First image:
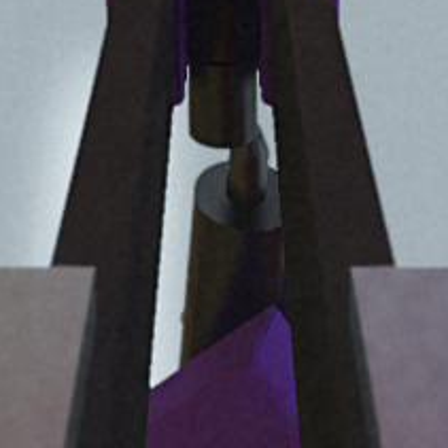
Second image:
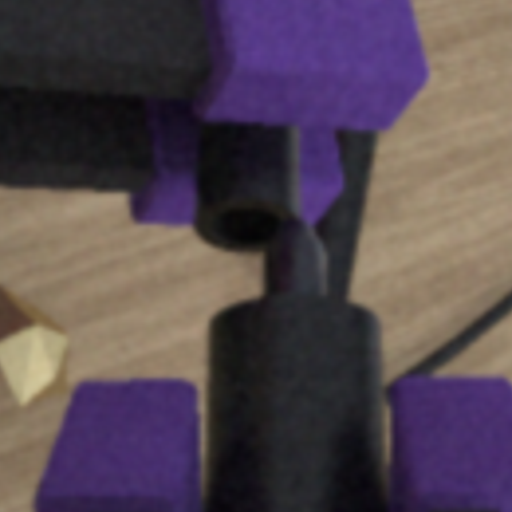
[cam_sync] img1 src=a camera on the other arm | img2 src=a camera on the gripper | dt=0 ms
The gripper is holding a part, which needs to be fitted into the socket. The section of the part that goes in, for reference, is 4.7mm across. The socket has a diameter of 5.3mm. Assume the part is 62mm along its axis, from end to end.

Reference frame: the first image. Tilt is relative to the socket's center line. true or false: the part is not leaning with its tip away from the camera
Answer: true
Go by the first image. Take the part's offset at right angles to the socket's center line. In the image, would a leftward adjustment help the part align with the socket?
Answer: Yes
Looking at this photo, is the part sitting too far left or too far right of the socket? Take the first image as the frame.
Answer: It's sitting too far right.
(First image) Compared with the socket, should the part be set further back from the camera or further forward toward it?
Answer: Further forward
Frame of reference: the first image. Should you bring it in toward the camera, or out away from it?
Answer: In toward the camera
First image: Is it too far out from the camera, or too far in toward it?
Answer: Too far out from the camera, 2.5 mm.
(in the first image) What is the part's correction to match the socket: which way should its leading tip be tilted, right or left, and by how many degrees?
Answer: Left, 5 degrees
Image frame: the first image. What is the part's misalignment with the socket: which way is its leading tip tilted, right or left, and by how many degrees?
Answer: Right, 5 degrees
